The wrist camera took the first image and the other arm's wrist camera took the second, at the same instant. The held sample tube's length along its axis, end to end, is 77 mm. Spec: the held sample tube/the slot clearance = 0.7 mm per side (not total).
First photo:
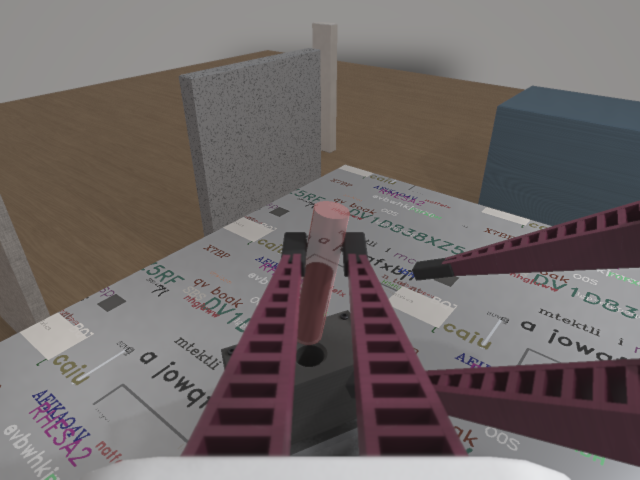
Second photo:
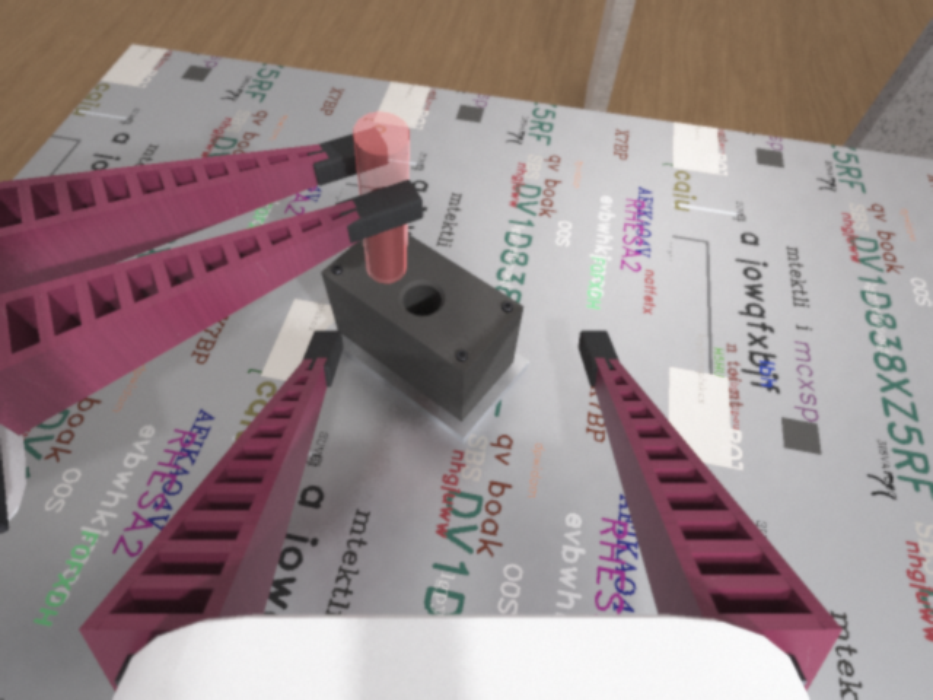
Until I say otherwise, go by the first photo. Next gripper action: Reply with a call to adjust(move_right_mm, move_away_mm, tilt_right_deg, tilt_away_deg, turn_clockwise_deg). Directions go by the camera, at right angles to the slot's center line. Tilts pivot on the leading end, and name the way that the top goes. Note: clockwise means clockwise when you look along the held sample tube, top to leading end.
adjust(1.6, 14.6, -10, 0, 0)
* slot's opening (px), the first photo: (309, 353)
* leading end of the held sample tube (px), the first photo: (306, 334)
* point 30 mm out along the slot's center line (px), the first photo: (308, 315)
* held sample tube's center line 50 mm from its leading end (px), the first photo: (321, 258)
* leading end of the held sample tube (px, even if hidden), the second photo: (386, 267)
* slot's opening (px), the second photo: (422, 297)
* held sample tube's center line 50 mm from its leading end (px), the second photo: (383, 190)
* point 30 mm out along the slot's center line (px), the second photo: (419, 254)
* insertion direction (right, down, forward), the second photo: [-0.02, 0.53, 0.85]
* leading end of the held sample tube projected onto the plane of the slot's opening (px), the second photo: (392, 307)
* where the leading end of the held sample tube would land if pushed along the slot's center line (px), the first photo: (307, 372)
